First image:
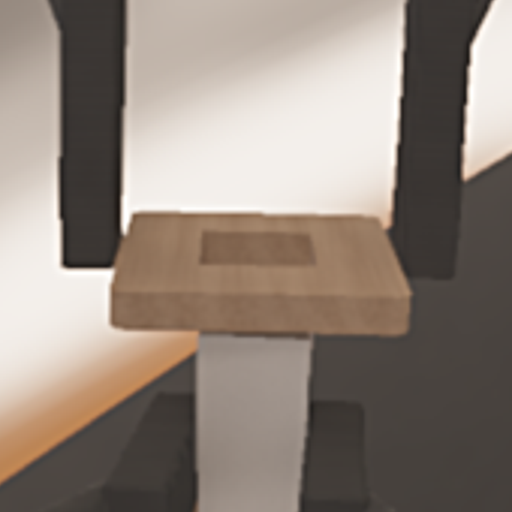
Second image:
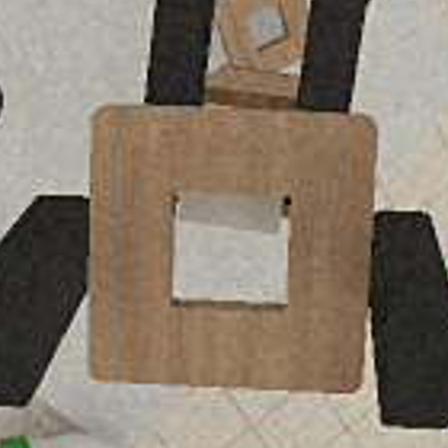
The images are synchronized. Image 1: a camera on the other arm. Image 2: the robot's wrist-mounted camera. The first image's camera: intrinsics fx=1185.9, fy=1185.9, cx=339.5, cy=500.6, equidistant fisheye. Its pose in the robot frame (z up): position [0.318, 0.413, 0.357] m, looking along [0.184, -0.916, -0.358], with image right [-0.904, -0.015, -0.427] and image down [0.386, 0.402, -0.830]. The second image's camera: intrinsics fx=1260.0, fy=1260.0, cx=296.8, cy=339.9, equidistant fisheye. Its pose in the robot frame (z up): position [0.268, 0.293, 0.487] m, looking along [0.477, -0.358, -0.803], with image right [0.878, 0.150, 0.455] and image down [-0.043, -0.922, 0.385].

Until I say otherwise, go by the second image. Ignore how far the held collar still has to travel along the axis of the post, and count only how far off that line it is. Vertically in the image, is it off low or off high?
Low

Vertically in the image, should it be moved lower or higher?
Higher

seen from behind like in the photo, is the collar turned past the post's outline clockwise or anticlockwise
anticlockwise

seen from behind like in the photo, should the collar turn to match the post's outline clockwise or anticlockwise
clockwise

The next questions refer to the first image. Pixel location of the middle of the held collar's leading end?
[256, 283]

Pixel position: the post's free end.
[257, 317]

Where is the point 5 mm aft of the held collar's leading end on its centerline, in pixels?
[257, 252]

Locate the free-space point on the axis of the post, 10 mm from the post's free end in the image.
[259, 251]

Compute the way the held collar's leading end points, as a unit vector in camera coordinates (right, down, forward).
[-0.06, 0.87, 0.49]

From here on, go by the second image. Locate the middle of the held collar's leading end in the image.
[231, 245]

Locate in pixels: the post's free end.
[233, 176]

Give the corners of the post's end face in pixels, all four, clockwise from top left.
[189, 118], [292, 132], [278, 234], [176, 220]

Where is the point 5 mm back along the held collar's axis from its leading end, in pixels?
[229, 251]

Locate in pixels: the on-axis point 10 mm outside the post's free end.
[230, 185]

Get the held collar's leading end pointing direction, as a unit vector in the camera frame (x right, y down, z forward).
[0.01, -0.27, 0.96]

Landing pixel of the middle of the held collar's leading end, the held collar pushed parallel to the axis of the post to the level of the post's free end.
[231, 243]

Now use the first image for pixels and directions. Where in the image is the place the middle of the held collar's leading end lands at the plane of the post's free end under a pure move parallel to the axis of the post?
[255, 292]

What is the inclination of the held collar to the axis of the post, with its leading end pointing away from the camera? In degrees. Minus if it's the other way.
-1
